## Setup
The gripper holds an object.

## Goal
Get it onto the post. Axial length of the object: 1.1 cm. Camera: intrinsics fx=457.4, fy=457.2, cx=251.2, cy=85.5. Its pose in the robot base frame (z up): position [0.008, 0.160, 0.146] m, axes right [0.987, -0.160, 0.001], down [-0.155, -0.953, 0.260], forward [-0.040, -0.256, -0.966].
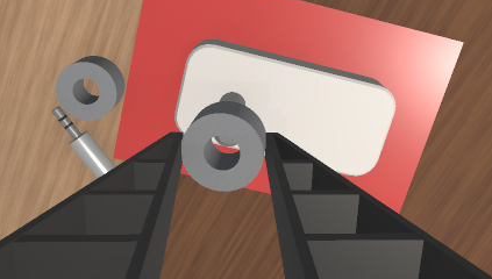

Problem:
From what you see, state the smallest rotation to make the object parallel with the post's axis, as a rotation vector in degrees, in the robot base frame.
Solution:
[1, 6, 0]
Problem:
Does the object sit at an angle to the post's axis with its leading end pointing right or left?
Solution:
right
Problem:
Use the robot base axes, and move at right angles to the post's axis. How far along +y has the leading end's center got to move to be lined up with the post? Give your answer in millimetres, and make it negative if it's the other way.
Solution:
+0.7
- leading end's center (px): (228, 137)
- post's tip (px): (228, 133)
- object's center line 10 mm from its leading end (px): (222, 151)
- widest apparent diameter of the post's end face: 22 px
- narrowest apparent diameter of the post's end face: 20 px
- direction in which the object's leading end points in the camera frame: [0.10, -0.25, 0.96]
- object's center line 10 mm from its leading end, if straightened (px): (226, 151)
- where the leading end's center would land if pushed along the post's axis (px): (228, 136)
